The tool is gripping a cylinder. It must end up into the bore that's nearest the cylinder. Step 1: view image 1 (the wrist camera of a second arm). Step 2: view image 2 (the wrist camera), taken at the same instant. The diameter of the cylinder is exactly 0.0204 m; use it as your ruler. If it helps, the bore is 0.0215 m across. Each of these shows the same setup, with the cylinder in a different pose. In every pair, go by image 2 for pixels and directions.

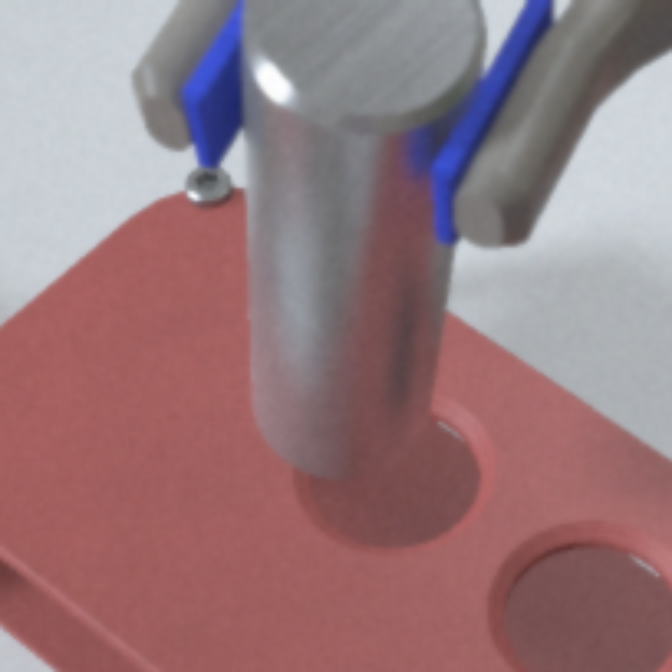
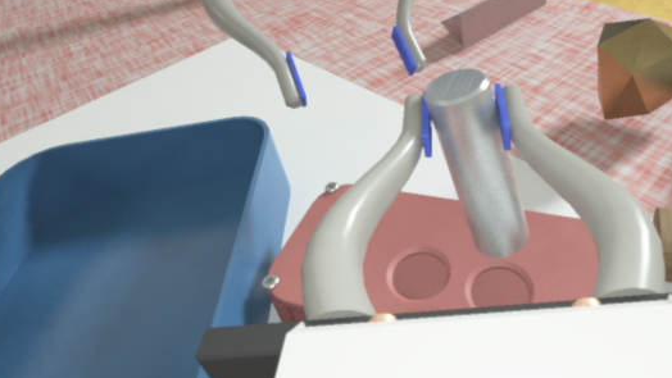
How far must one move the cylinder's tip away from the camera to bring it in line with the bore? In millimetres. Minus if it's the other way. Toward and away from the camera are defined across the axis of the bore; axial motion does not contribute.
-6.8
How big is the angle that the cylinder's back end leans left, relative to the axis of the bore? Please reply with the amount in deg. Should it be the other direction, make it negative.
10
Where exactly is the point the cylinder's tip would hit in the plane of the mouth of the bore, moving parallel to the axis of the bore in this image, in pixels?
(503, 272)

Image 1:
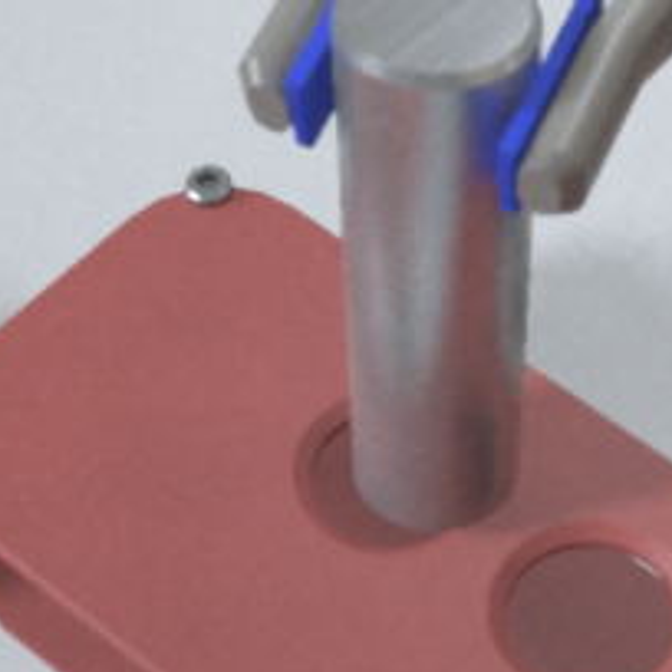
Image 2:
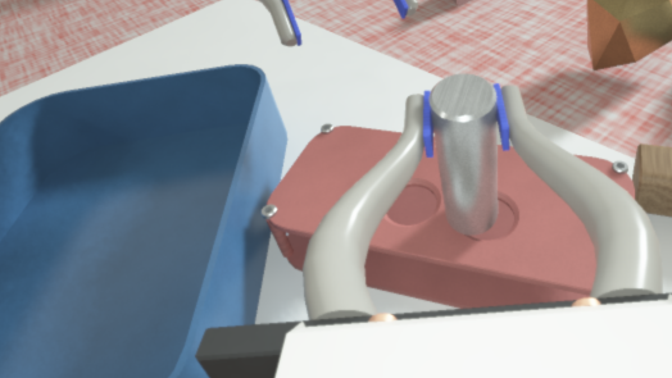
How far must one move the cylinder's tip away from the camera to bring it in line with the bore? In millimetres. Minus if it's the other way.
0.3
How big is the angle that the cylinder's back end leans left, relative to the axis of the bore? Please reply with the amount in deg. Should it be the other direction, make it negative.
-1
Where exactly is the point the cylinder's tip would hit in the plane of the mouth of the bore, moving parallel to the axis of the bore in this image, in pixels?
(472, 215)

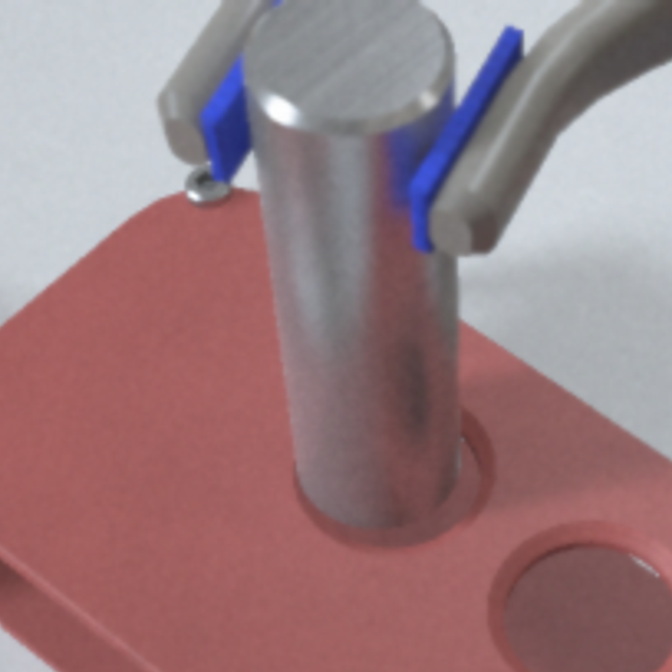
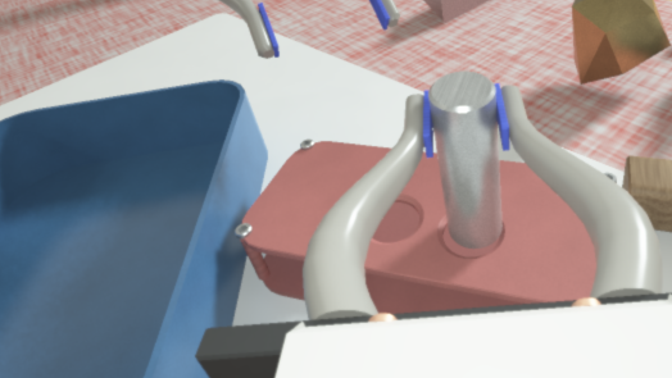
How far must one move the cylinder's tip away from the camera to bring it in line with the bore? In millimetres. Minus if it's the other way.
-0.7
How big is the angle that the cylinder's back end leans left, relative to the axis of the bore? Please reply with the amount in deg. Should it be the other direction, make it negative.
0
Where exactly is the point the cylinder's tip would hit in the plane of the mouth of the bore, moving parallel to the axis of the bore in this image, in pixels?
(475, 228)

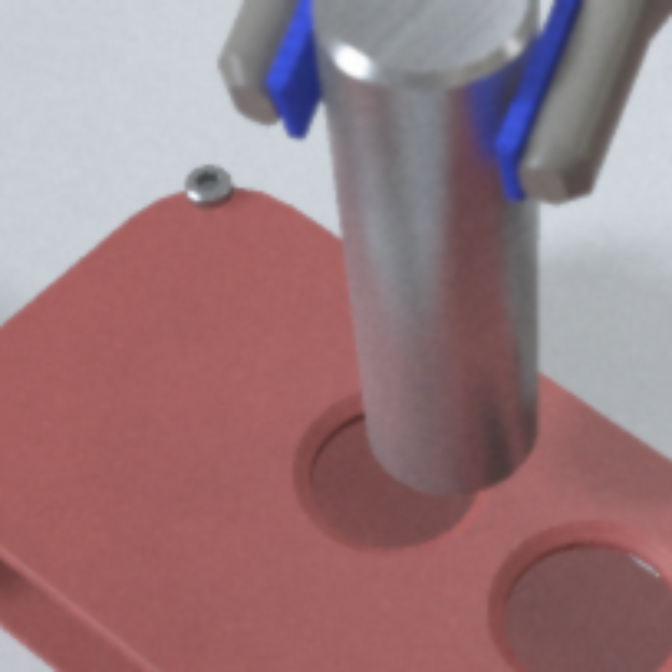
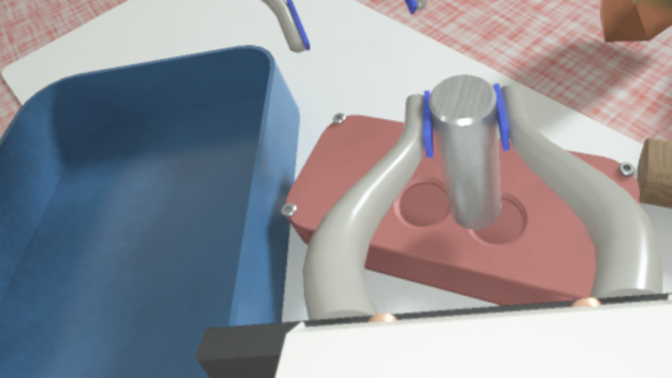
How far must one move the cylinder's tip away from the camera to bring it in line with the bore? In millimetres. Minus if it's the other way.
0.8
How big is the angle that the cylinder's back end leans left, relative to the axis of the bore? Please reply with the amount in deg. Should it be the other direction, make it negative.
0
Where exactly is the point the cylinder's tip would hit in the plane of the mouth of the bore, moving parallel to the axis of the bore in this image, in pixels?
(476, 220)
